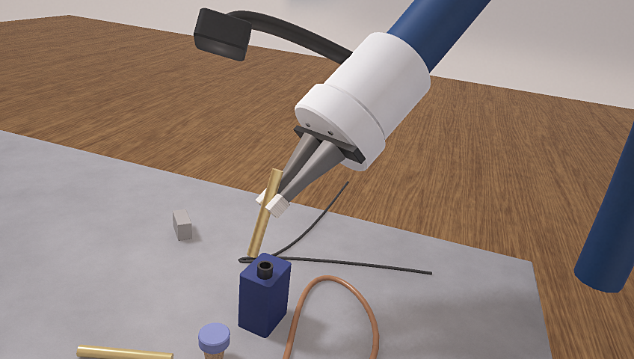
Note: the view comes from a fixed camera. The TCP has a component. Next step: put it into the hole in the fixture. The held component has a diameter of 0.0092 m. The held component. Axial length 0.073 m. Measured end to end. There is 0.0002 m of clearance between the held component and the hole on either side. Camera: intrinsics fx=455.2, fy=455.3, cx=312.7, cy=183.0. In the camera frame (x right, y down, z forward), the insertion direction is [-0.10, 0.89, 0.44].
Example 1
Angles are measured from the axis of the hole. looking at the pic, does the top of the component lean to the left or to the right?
right
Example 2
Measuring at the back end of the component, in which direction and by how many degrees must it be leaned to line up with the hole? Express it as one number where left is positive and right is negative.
+13°
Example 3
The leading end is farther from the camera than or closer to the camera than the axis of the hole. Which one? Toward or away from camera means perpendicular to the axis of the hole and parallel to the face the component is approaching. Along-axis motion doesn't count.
closer
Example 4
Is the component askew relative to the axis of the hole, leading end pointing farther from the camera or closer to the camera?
closer
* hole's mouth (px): (265, 265)
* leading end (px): (252, 255)
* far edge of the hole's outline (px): (265, 261)
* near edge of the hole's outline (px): (265, 268)
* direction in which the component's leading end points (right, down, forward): [-0.30, 0.94, 0.14]
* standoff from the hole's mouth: 12.6 mm
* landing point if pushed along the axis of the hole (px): (251, 267)
